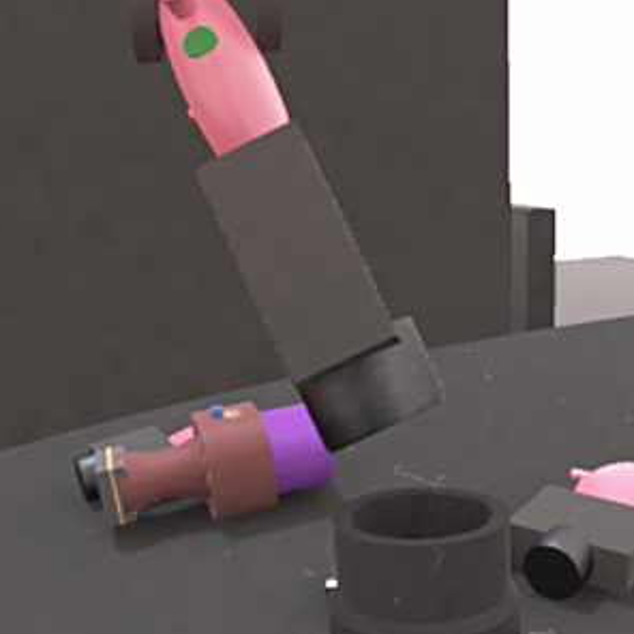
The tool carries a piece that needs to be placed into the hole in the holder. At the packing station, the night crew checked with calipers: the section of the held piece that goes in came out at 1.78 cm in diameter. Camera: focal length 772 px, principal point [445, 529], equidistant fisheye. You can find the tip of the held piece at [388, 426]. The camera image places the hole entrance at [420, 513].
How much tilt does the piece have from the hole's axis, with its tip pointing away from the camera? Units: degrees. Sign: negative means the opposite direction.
-11

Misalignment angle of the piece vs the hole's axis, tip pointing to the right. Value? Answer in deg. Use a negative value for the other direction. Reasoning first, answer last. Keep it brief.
Tip at [388, 426]
50 mm back along its center line: [240, 111]
If it were straight, that would be at [377, 53]
The difference has a component of 145.5 px to the left
At about 7.44 px/mm, that's 145.5 / 7.44 = 19.6 mm
Its rear end leans asin(19.6 / 50) = 23° that way, so its tip points to the right
Answer: 23

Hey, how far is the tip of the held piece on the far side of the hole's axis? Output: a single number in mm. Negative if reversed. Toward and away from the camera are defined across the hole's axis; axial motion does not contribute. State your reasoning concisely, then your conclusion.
Tip at [388, 426], hole at [420, 513]
Gap along the axis ≈ 9.5 mm
Pushed straight in, it lands at [391, 494]
Its miss has a component of 19.7 px further from the camera
Scale that way ≈ 2.35 px/mm
Offset = 19.7 / 2.35 = 8.4 mm
Answer: 8.4

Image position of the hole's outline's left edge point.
[349, 515]

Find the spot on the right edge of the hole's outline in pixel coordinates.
[491, 510]

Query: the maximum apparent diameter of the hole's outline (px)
142 px

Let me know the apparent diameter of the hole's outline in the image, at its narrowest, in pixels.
46 px

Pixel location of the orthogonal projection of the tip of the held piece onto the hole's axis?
[418, 440]

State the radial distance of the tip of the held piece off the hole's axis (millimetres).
9.2 mm
